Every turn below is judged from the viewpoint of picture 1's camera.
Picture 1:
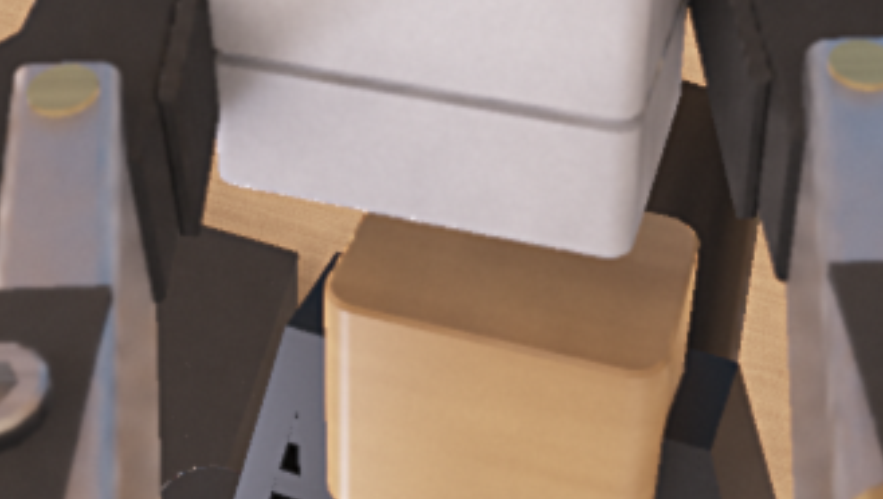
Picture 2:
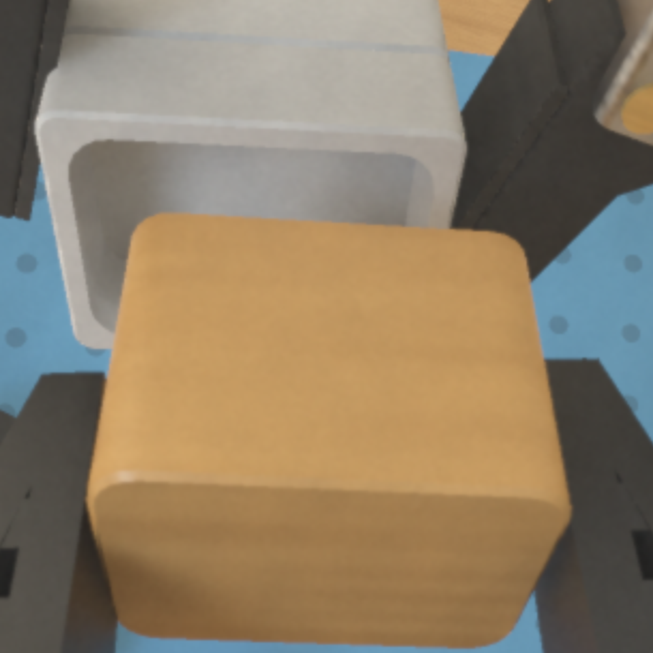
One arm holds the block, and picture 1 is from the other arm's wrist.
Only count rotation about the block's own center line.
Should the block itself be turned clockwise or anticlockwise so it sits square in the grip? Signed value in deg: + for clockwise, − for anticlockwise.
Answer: 5
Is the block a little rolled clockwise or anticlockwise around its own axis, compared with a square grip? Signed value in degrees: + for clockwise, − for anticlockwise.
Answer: -5
